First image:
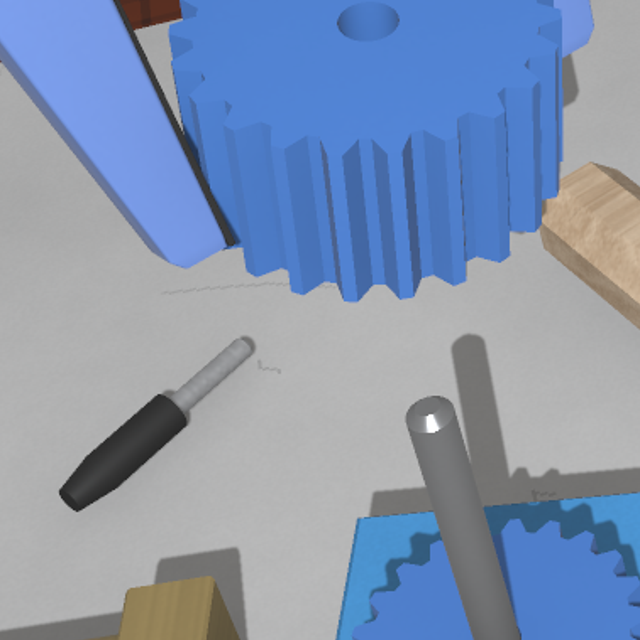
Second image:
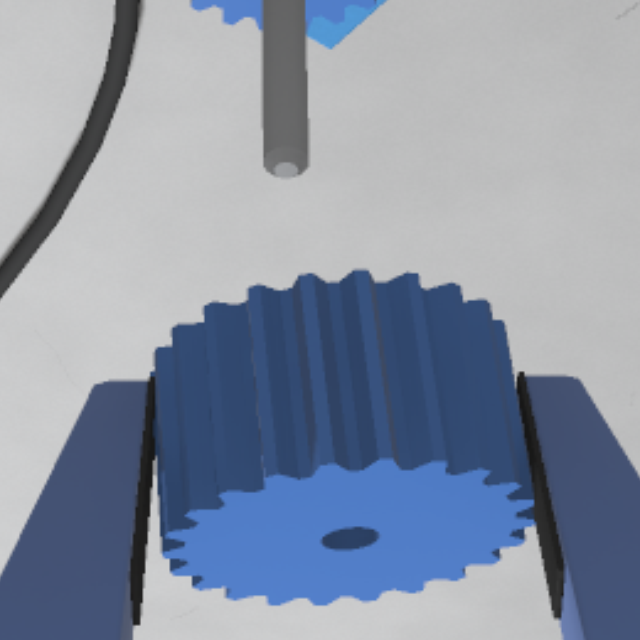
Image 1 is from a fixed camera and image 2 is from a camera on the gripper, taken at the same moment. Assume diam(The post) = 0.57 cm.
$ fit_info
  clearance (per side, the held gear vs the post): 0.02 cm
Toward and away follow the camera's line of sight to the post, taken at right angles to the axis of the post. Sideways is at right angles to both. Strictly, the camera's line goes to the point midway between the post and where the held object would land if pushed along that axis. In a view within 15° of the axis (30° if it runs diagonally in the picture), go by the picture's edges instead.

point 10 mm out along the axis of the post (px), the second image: (287, 233)
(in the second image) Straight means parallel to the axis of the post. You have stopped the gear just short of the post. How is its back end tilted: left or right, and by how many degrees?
Right, 4°
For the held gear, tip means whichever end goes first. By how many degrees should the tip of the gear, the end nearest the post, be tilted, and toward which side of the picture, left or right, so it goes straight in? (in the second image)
4° to the right
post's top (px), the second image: (286, 170)
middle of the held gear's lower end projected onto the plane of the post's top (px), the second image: (322, 146)
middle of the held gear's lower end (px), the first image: (381, 166)
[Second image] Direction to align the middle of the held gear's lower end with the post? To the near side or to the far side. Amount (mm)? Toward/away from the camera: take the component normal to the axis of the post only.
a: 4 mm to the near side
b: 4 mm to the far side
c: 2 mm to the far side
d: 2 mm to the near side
b
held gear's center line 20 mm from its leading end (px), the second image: (349, 530)
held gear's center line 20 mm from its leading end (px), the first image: (368, 28)
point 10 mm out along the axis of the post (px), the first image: (409, 346)
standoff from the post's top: 32 mm
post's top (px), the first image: (427, 406)
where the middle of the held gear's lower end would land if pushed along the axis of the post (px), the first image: (439, 366)
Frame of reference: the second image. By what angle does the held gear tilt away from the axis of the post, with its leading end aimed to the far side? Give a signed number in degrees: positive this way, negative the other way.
-9
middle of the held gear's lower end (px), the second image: (329, 360)
